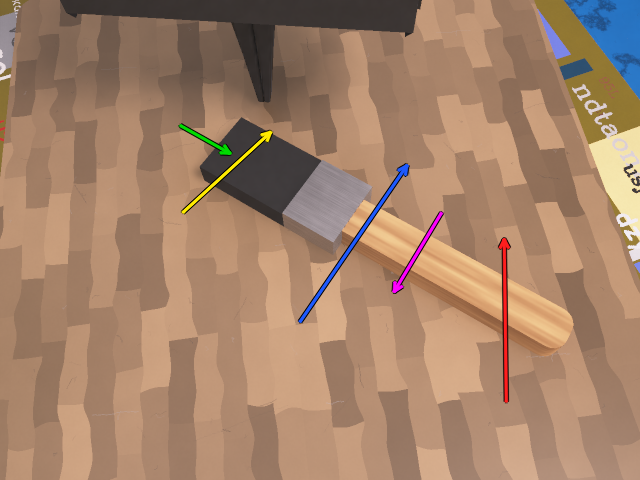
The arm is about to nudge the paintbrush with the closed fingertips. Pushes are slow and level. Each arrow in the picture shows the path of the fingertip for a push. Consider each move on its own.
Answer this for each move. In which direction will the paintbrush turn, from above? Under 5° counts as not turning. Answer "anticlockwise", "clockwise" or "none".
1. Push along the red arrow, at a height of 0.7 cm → anticlockwise
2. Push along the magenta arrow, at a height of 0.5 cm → clockwise
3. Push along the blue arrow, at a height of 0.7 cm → anticlockwise
